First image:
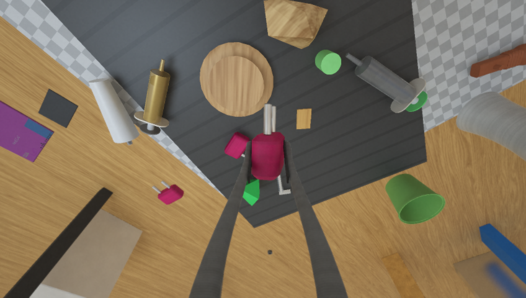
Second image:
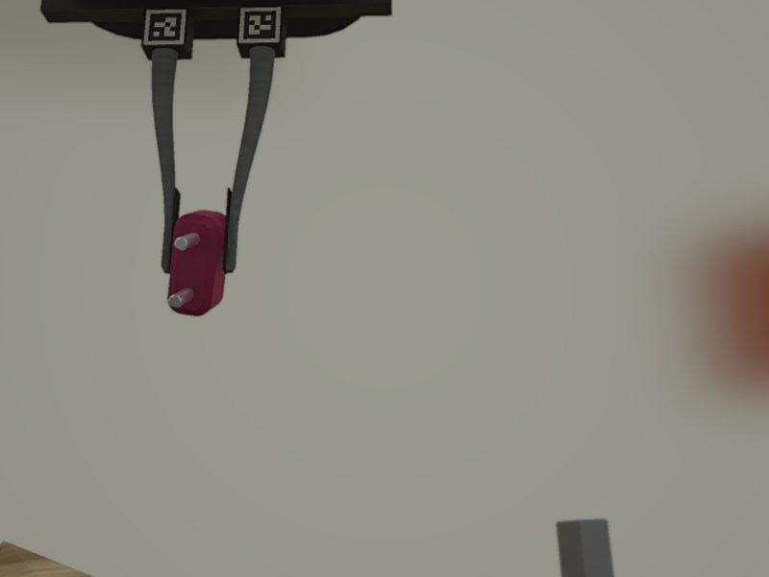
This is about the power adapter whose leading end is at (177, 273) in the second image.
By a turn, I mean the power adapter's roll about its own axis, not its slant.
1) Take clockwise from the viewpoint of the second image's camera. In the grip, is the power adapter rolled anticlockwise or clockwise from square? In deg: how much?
Clockwise, 8.8°
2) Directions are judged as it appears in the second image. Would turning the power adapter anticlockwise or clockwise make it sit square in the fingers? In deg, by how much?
Anticlockwise, 8.8°
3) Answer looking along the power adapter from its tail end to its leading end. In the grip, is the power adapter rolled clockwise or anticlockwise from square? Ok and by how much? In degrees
Anticlockwise, 8.8°
